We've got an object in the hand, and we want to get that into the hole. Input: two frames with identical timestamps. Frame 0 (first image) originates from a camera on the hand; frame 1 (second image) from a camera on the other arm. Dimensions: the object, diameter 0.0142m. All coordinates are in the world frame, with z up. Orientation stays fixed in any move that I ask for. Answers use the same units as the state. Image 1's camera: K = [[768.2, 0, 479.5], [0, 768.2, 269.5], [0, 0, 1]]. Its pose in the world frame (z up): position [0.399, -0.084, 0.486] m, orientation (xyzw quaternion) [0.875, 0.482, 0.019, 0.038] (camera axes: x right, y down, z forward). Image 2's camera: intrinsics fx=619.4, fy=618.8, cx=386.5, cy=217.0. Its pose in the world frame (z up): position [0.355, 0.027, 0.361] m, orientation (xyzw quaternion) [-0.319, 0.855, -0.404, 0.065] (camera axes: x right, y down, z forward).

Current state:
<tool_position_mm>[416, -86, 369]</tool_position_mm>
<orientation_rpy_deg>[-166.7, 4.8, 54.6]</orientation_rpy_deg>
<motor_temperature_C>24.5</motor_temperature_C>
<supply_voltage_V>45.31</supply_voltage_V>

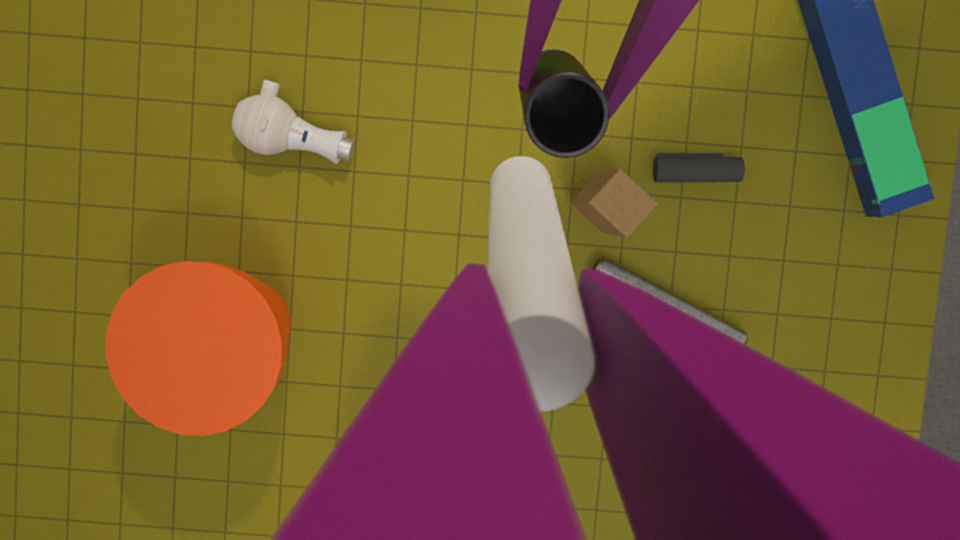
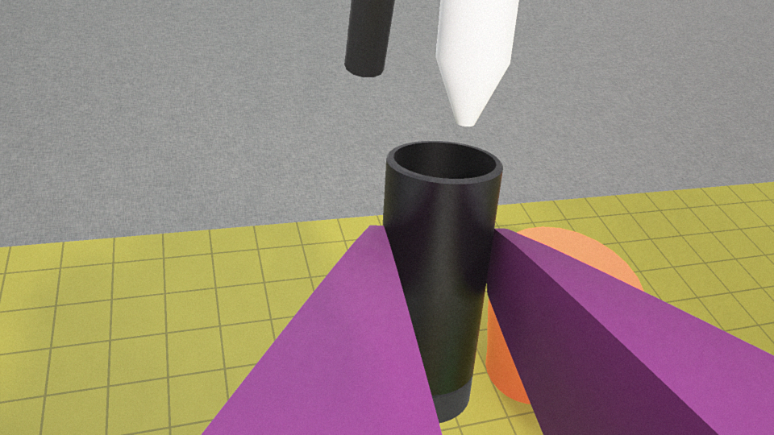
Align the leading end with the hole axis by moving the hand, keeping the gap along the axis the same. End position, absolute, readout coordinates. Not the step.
[411, -70, 373]
